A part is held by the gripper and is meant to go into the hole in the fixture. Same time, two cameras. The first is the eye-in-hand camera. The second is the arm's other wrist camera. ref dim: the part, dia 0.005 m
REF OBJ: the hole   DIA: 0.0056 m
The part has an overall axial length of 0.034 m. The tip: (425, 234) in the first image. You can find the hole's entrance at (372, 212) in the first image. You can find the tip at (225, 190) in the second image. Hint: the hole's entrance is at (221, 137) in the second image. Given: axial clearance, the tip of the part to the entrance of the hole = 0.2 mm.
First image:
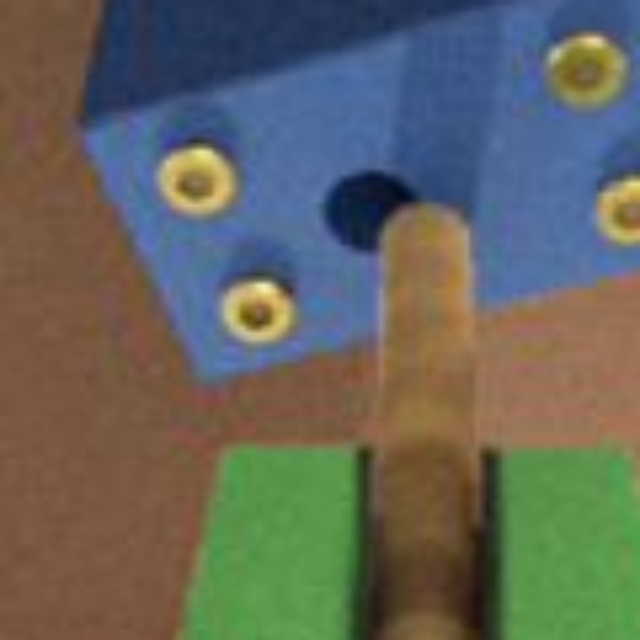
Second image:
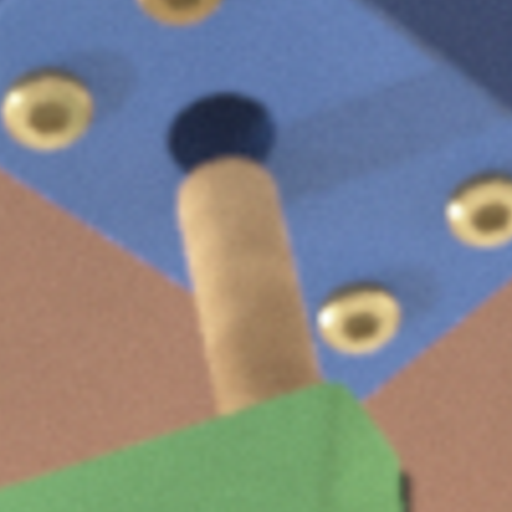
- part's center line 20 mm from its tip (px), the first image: (426, 462)
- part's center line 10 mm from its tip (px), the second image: (254, 321)
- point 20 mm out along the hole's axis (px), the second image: (284, 412)
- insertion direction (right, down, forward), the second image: [-0.15, -0.67, 0.72]
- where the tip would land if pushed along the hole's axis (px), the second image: (225, 188)
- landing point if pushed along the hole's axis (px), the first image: (425, 232)
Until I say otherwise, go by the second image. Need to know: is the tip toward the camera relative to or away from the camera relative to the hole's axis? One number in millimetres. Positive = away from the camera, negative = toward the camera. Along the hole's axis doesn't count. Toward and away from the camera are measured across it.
3.3
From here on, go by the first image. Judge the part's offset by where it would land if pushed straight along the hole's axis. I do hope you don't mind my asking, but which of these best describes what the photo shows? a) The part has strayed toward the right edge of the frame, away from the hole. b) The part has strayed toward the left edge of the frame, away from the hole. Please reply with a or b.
a
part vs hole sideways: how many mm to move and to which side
3.0 mm, left
